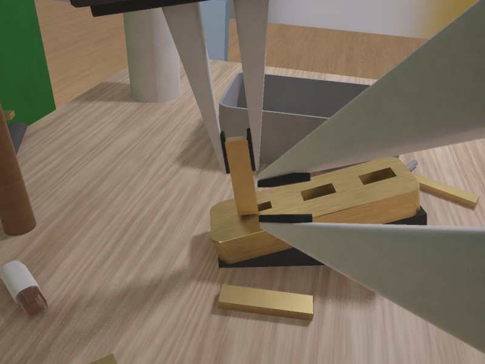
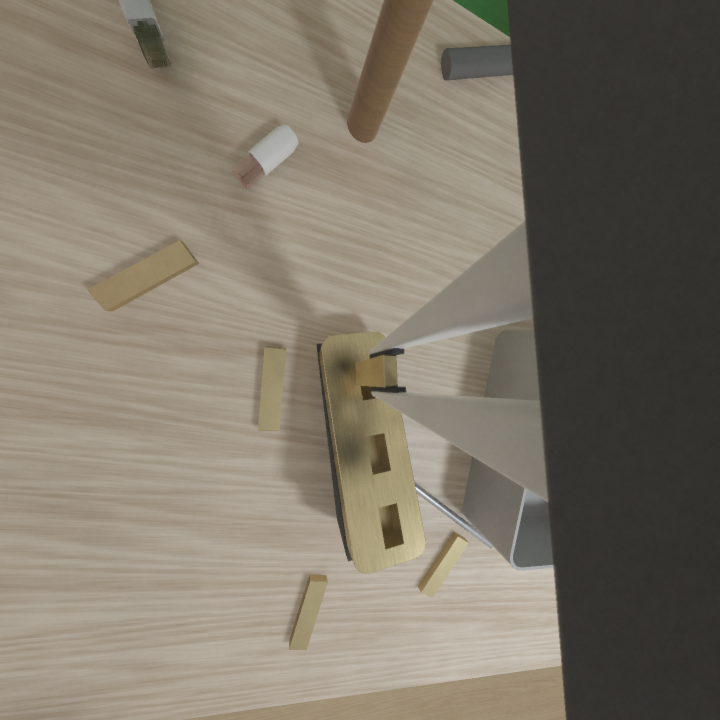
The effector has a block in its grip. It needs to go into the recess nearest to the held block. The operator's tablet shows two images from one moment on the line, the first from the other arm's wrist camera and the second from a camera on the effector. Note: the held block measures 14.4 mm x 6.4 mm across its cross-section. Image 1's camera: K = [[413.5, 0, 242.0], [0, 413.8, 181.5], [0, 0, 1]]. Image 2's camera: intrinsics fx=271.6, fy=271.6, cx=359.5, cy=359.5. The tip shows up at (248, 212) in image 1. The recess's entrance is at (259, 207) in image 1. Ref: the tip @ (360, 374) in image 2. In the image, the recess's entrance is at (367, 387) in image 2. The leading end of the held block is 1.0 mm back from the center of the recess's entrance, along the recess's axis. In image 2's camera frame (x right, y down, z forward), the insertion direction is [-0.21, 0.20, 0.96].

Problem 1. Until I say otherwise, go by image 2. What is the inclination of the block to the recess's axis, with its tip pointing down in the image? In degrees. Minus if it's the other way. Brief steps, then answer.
Tip at (360, 374)
50 mm back along its center line: (384, 371)
If it were straight, that would be at (382, 358)
The difference has a component of 12.5 px down in the image
At about 2.06 px/mm, that's 12.5 / 2.06 = 6.1 mm
Its rear end leans asin(6.1 / 50) = 7° that way, so its tip points up in the image
=> -7

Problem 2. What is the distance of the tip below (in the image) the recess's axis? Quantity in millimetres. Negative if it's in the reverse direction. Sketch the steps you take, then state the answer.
Tip at (360, 374), recess at (367, 387)
Gap along the axis ≈ 1.0 mm
Pushed straight in, it lands at (360, 374)
Its miss has a component of 12.4 px up in the image
Scale that way ≈ 1.51 px/mm
Offset = 12.4 / 1.51 = 8.2 mm
=> -8.2

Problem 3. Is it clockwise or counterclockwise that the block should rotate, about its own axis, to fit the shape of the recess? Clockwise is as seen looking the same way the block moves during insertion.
Counterclockwise

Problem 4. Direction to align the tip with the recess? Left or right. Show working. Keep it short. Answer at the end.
Tip at (360, 374), recess at (367, 387)
Gap along the axis ≈ 1.0 mm
Pushed straight in, it lands at (360, 374)
Its miss has a component of 6.9 px left
Scale that way ≈ 1.48 px/mm
Offset = 6.9 / 1.48 = 4.7 mm
=> Right
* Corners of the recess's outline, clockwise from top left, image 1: (248, 206), (270, 200), (272, 208), (249, 214)
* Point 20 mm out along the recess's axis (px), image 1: (253, 185)
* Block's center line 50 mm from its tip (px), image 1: (238, 150)
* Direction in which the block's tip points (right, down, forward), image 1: [0.14, 0.83, 0.55]
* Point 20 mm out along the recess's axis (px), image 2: (375, 383)
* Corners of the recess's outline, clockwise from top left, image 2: (358, 375), (371, 373), (375, 398), (362, 400)
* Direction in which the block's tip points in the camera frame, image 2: [-0.23, 0.08, 0.97]
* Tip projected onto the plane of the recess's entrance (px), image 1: (248, 213)
